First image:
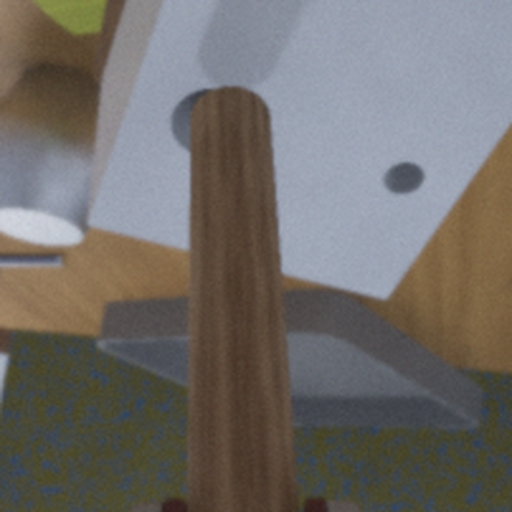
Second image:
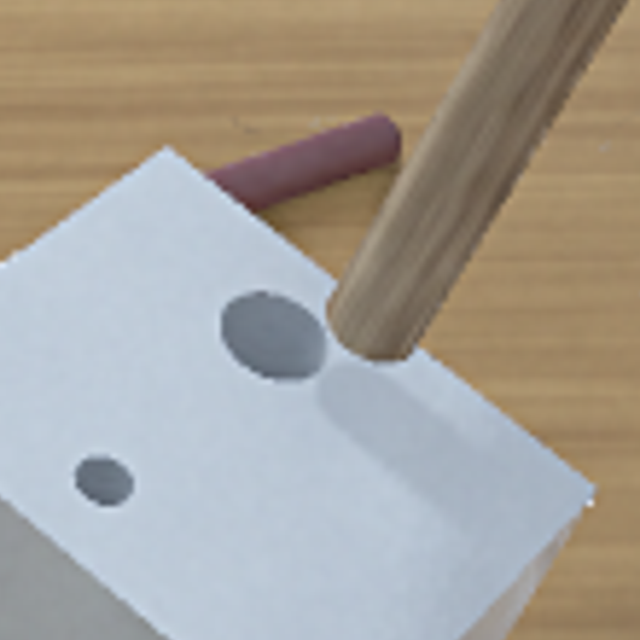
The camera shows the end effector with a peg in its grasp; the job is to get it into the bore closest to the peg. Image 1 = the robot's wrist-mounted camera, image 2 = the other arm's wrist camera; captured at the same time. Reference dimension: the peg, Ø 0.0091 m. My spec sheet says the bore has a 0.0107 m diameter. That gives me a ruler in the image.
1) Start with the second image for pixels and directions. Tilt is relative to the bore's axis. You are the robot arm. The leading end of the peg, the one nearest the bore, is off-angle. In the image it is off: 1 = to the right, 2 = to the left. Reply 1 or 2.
2

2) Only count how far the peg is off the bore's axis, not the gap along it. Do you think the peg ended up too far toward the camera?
Yes

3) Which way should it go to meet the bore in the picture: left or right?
Left

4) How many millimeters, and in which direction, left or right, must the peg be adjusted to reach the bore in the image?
7.3 mm, left

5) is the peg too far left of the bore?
no
